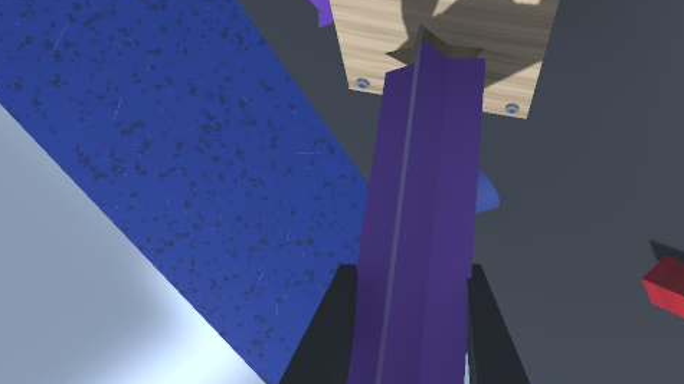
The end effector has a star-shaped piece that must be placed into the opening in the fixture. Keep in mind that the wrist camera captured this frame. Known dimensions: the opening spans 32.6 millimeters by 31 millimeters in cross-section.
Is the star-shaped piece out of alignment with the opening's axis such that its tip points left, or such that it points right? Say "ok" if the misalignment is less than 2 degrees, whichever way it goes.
left

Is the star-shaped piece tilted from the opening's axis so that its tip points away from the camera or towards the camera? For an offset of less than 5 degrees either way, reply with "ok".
ok

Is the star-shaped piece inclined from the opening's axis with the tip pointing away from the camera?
yes

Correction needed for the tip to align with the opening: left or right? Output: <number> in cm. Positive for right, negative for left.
-0.13

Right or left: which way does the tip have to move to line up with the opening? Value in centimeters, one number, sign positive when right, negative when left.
-0.13

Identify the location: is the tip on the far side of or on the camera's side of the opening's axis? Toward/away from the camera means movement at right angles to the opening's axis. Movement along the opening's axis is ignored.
far side

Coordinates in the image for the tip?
[439, 73]

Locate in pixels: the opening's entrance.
[437, 62]

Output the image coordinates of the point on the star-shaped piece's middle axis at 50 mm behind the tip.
[424, 220]

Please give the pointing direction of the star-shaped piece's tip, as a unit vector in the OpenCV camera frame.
[0.09, -0.91, 0.40]

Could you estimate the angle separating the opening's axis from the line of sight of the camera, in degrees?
54 degrees

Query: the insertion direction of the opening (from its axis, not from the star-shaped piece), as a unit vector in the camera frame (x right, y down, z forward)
[0.20, -0.92, 0.34]

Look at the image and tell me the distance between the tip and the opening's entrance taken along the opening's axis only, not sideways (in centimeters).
0.31 cm

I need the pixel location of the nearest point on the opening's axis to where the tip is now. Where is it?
[436, 70]

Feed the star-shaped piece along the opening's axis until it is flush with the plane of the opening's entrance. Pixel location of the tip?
[441, 65]

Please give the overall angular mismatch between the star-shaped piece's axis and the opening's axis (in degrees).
7 degrees
